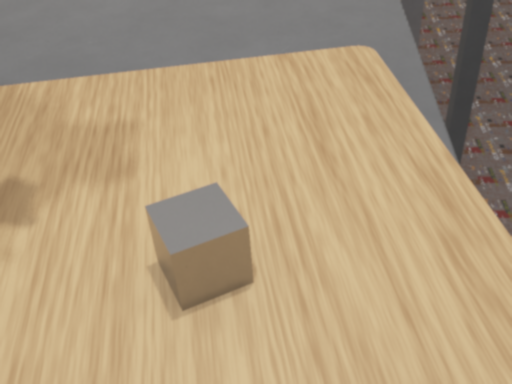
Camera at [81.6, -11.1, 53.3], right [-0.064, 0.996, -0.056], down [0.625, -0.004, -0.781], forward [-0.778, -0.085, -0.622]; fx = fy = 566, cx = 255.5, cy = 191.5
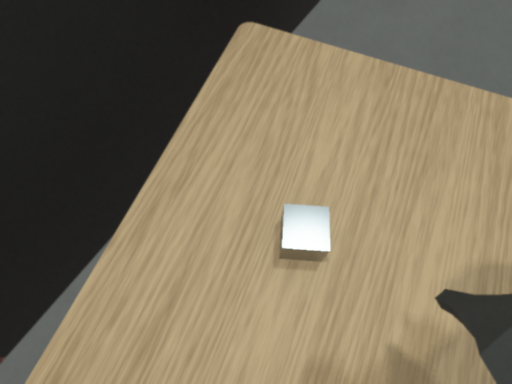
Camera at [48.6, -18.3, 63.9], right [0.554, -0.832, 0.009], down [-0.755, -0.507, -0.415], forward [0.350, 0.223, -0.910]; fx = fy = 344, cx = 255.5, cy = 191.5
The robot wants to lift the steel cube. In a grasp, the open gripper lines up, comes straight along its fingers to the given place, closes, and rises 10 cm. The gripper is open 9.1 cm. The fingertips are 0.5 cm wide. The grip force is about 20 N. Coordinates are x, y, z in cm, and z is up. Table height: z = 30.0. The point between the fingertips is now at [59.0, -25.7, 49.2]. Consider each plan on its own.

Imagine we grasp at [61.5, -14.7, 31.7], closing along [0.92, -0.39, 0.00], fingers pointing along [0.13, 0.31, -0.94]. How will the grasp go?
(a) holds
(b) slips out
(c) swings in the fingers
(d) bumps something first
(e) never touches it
b

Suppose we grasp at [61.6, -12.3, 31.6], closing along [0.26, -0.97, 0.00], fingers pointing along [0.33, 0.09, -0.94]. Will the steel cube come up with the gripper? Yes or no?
No

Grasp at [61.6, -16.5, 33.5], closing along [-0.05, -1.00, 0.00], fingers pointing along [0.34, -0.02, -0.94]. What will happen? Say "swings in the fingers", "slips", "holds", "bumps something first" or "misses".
slips

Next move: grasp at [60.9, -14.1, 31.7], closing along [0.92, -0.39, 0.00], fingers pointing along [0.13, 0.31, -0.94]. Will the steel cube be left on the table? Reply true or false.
true

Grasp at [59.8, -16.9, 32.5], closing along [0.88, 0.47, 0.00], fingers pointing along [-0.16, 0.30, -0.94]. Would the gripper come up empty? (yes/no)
no

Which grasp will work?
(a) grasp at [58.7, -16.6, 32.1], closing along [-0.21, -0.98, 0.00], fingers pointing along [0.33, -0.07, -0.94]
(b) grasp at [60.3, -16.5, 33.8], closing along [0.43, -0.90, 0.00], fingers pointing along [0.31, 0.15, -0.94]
(b)
